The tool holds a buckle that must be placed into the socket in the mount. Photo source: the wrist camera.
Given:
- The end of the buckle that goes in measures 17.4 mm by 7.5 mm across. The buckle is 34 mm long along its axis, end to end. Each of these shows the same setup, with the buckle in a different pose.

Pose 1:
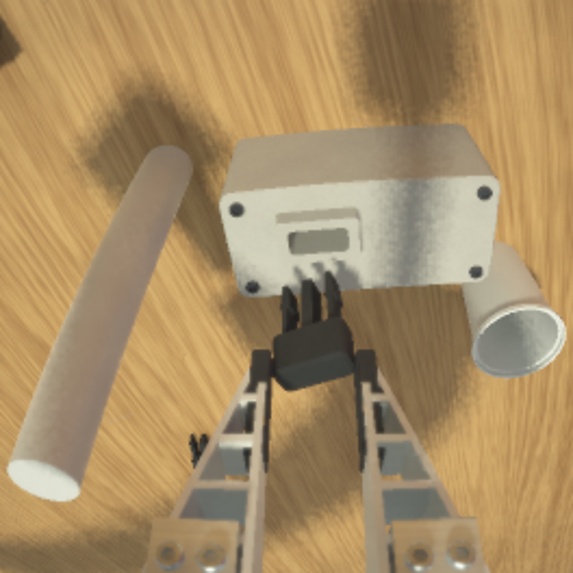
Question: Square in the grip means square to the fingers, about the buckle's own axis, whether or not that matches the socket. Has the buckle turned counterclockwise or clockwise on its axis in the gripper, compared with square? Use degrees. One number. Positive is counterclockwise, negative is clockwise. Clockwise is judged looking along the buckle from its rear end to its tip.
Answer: 24
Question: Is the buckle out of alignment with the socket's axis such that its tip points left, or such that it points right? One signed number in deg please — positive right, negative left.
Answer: -1
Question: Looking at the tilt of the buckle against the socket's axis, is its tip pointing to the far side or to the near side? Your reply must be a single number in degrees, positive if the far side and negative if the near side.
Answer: -5
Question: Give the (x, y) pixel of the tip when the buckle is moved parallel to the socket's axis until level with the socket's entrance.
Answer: (310, 265)
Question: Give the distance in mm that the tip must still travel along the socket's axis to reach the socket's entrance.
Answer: 10.7 mm

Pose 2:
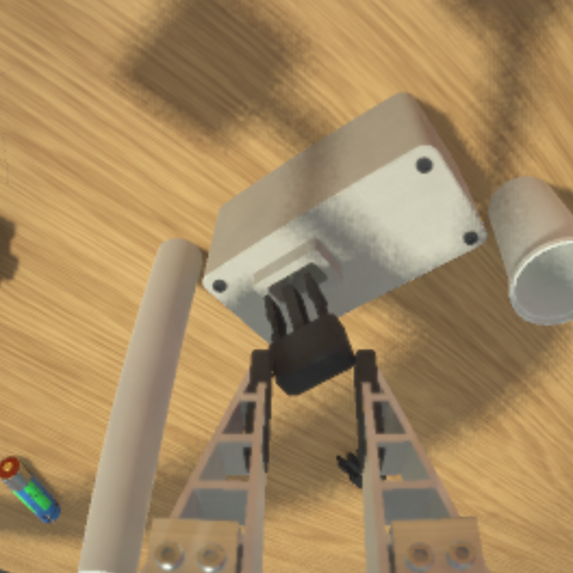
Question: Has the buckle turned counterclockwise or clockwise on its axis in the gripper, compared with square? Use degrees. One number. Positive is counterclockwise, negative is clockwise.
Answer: 28
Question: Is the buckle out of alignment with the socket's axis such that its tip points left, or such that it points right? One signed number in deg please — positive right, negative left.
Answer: -13
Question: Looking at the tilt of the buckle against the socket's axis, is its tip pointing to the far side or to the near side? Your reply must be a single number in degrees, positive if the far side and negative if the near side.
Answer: 1
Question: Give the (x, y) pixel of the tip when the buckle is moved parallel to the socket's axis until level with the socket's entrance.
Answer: (291, 278)
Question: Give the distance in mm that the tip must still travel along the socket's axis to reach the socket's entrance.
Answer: 6.2 mm

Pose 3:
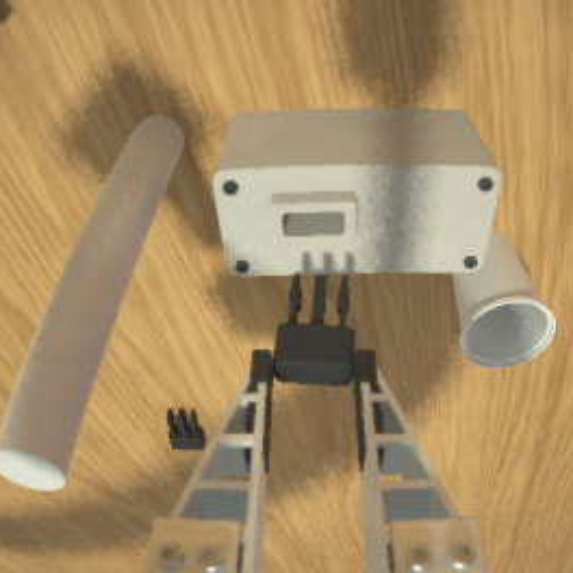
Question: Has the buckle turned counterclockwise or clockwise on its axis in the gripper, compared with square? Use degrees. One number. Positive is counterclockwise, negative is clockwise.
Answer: 0
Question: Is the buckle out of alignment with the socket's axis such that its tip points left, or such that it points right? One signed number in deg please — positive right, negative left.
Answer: 5
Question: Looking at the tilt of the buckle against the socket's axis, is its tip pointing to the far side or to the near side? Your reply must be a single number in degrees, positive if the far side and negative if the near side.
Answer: -6
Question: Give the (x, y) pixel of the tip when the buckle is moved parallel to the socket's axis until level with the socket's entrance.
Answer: (320, 258)
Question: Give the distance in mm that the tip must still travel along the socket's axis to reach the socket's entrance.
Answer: 11.1 mm
